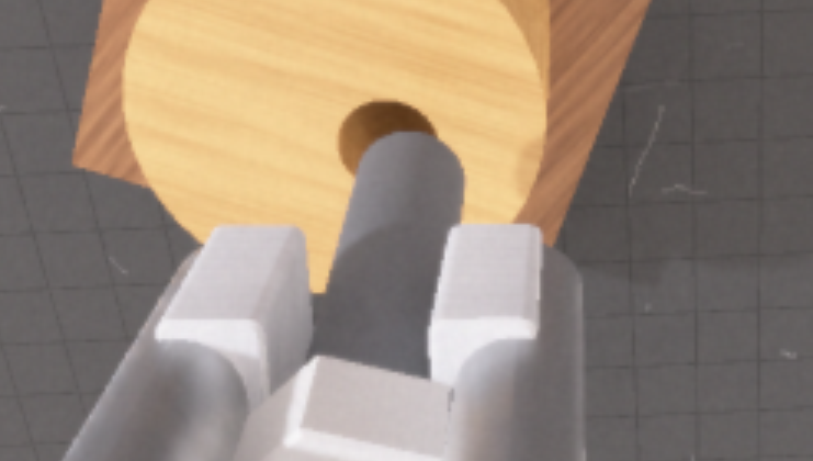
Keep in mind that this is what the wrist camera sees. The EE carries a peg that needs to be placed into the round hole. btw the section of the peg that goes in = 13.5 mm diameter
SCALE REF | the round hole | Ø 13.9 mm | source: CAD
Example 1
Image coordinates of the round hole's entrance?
[388, 146]
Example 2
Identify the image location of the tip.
[411, 180]
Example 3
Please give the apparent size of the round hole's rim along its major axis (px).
104 px
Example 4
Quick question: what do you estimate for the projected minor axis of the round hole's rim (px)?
90 px
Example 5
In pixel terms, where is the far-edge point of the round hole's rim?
[377, 189]
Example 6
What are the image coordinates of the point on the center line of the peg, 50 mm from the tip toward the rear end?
[366, 421]
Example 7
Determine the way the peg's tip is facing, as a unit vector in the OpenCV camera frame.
[-0.05, -0.44, 0.90]
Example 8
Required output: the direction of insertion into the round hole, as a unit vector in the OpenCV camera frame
[-0.02, -0.47, 0.88]
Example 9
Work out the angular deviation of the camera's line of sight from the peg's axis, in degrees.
27°
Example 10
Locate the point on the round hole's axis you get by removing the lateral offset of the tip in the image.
[374, 198]
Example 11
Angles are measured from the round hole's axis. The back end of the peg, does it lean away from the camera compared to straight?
No
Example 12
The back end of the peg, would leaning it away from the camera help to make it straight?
Yes
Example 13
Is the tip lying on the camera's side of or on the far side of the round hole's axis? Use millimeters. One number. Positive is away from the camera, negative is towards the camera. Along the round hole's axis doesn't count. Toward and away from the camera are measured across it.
-3.8
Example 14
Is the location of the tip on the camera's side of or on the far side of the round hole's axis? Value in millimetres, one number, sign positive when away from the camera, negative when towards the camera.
-3.8
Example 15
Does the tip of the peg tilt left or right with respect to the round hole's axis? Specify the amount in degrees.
left, 1°
